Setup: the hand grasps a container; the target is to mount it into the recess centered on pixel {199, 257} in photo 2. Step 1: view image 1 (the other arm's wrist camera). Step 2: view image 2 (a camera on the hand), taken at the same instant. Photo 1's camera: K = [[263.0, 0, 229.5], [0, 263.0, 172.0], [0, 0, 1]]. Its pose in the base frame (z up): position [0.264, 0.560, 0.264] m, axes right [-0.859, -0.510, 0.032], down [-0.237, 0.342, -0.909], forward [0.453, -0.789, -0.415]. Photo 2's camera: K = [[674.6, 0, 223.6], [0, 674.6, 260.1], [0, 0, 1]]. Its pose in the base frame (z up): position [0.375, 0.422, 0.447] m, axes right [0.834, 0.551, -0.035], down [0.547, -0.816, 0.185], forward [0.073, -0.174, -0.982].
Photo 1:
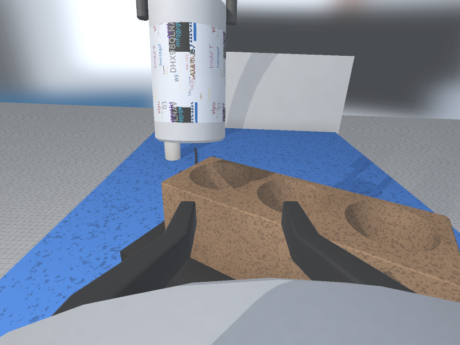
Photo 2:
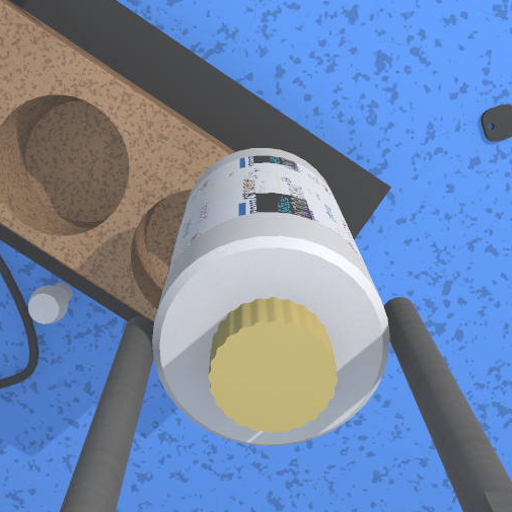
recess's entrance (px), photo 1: (221, 174)
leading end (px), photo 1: (190, 138)
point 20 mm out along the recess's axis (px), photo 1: (221, 155)
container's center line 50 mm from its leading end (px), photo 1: (189, 74)
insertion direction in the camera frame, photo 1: [-0.03, 0.91, 0.42]
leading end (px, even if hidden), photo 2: (260, 221)
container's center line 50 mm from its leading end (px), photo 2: (264, 273)
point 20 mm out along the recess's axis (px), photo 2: (195, 266)
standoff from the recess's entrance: 42 mm
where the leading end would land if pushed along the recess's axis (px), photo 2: (258, 209)
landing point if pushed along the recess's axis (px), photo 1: (192, 184)
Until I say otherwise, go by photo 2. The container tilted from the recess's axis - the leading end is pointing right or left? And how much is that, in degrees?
left, 0.5°
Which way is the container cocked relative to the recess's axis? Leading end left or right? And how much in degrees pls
left, 0.5°
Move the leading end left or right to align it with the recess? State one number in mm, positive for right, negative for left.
-26
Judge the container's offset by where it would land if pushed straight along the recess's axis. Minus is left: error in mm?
26 mm
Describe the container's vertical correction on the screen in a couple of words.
Move it down
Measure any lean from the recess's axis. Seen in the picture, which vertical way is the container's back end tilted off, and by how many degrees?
Down, 10.6°
